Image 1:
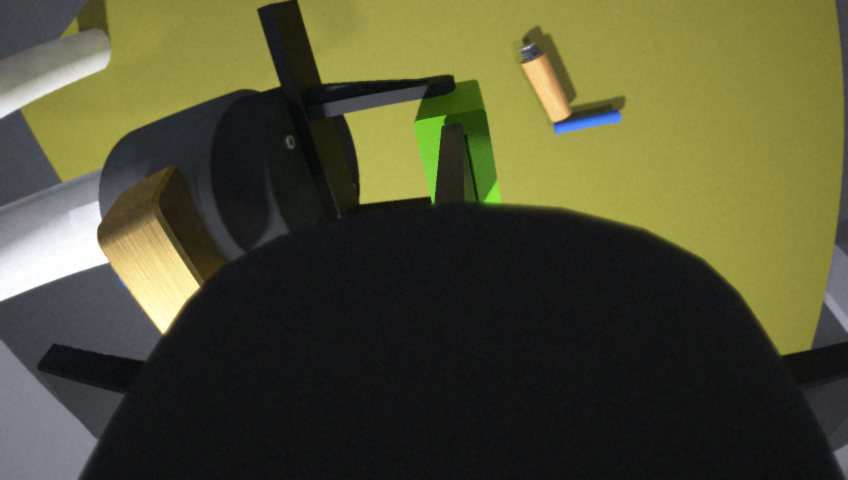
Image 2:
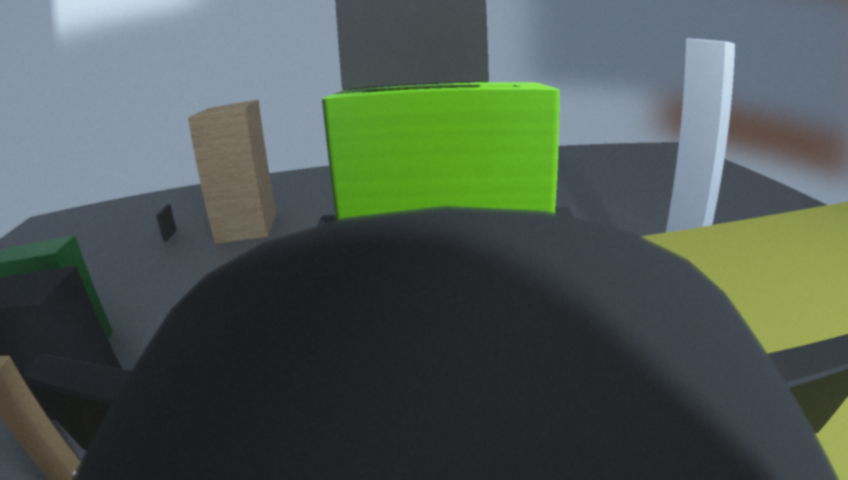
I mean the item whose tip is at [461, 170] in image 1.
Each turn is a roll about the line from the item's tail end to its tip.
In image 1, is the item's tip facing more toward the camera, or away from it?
Away

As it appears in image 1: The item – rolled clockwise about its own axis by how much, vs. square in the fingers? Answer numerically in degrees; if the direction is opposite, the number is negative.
-9
